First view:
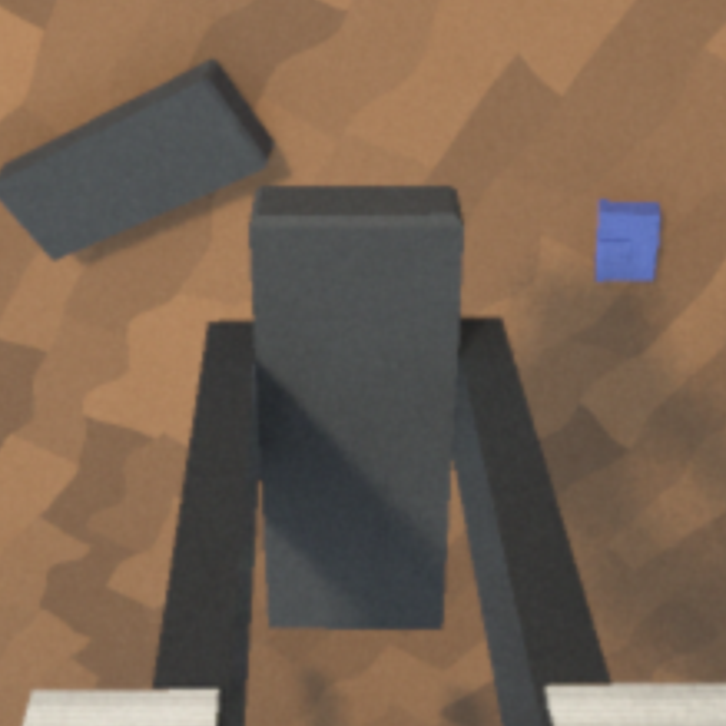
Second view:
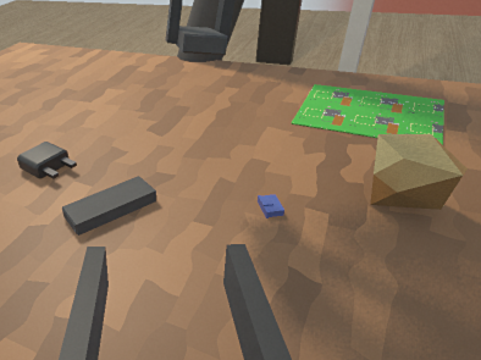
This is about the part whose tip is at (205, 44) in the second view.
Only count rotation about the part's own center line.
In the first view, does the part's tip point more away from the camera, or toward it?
Away
